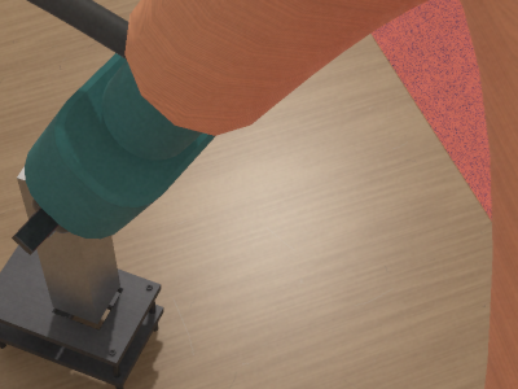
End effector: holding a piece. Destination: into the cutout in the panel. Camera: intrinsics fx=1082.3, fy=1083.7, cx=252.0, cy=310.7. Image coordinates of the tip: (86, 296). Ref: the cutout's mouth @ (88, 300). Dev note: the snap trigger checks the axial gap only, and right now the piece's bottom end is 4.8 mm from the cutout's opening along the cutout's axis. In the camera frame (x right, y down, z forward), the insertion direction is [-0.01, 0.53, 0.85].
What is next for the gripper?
It's lined up and straight, so push it straight in.
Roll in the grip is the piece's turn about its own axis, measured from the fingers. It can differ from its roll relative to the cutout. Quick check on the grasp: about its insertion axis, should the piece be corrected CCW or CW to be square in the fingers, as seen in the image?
CW
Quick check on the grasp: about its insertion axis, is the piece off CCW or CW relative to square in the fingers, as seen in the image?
CCW
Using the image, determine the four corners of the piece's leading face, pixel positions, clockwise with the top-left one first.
(76, 269), (120, 285), (97, 324), (52, 307)
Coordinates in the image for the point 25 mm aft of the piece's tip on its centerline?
(81, 273)
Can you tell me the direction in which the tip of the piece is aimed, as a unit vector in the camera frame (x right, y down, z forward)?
[-0.01, 0.53, 0.85]
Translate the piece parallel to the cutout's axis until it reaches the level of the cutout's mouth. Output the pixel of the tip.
(87, 300)
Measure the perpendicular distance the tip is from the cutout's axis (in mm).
0.1
